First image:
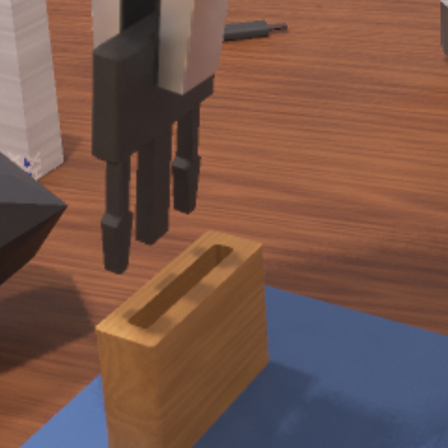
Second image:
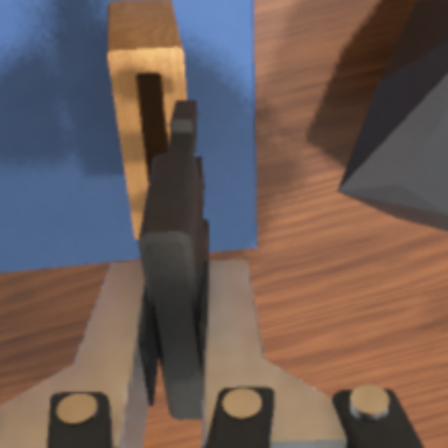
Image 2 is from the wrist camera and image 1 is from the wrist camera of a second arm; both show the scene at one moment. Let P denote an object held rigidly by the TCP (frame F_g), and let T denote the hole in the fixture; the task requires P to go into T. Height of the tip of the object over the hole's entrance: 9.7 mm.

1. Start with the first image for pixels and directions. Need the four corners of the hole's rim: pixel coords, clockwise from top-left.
(125, 322), (215, 243), (235, 248), (146, 329)

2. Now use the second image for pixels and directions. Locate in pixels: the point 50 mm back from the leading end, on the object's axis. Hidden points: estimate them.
(179, 336)

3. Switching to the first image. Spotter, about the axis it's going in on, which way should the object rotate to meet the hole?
Clockwise

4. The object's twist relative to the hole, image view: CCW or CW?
CCW

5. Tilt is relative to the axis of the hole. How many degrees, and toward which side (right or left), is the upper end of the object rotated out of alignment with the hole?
6.0° to the right

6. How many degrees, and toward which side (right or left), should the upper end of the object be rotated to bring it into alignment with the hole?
6.0° to the left

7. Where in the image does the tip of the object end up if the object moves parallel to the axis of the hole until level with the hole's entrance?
(155, 276)

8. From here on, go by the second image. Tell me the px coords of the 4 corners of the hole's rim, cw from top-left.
(134, 73), (161, 71), (176, 219), (152, 222)

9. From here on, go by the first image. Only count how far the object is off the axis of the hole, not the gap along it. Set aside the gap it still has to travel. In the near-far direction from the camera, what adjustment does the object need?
Move it nearer the camera.

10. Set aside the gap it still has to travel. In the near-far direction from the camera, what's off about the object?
It's too far from the camera.

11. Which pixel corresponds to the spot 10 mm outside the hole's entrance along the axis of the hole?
(179, 242)

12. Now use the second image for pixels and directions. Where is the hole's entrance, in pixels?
(156, 152)

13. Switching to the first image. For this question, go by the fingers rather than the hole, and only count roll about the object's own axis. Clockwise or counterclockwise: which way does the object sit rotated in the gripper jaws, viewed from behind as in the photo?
Counterclockwise

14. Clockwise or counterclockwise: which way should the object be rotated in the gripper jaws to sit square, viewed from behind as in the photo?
Clockwise

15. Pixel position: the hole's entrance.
(183, 283)

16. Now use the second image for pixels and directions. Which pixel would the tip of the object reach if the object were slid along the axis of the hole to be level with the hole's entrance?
(189, 148)

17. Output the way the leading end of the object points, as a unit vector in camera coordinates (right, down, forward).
[-0.05, -0.65, 0.76]

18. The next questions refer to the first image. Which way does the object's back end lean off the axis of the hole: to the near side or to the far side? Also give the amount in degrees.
Near side, 4.5 degrees

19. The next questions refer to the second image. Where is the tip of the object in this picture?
(193, 170)

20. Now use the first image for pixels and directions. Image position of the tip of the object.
(151, 237)

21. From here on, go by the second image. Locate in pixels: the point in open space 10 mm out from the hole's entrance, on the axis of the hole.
(159, 175)

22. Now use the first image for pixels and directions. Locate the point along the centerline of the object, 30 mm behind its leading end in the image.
(155, 112)

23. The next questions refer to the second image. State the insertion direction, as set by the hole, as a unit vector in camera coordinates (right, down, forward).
[-0.18, -0.64, 0.75]
